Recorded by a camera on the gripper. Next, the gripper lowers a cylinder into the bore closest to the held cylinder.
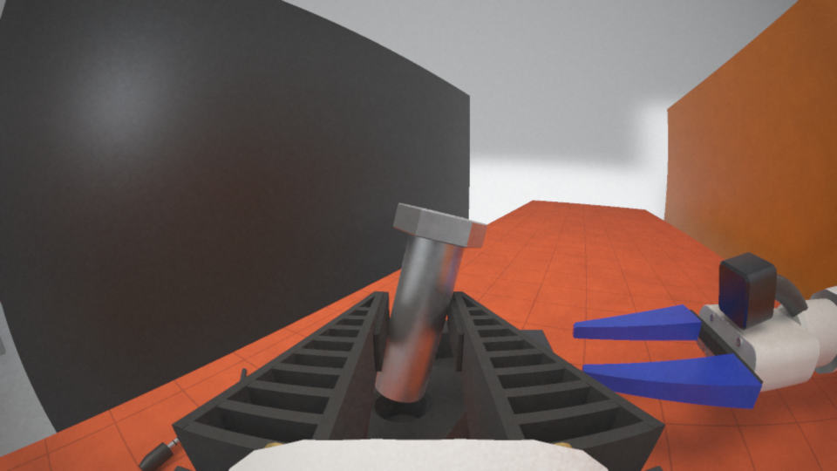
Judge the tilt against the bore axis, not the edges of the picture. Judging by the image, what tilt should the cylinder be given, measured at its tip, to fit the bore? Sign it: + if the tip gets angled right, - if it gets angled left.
14°
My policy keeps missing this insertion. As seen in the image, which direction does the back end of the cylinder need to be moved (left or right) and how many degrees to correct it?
Left, 14 degrees
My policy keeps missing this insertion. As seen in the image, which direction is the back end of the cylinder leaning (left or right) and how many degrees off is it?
Right, 14 degrees
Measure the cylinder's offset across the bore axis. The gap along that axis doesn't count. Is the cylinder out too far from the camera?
No
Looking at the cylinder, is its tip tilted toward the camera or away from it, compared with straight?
toward
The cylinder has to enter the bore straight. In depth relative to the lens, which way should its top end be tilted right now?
Toward the lens
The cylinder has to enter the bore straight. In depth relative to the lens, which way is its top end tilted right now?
Away from the lens
